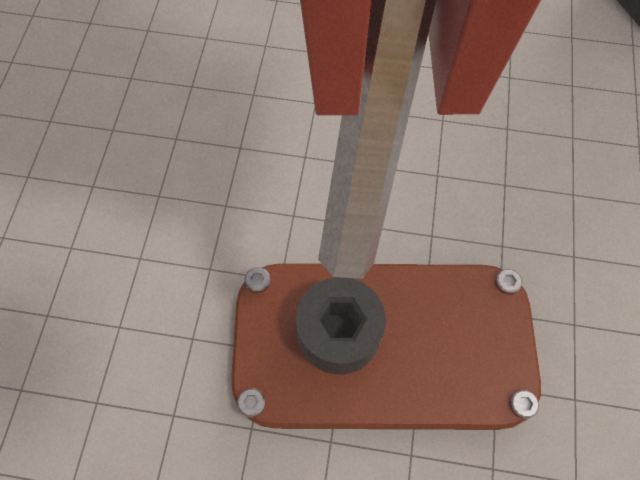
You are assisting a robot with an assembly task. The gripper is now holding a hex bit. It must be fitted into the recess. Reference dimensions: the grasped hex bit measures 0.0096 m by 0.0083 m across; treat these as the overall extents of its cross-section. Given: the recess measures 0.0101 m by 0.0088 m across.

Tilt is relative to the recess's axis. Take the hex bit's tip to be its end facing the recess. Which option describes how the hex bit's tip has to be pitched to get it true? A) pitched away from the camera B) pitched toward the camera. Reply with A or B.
A
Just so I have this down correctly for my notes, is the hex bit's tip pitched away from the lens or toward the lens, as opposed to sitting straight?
Toward
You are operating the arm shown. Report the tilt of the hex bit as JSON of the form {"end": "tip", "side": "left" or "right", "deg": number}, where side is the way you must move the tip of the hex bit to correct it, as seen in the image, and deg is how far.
{"end": "tip", "side": "right", "deg": 3.5}
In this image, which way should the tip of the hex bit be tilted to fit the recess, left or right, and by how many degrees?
Right, 3.5 degrees
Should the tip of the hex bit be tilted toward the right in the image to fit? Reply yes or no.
yes
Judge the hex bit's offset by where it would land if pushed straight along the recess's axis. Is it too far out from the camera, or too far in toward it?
Too far in toward the camera, 4 mm.
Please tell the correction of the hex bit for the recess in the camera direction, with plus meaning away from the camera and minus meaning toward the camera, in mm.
+4 mm
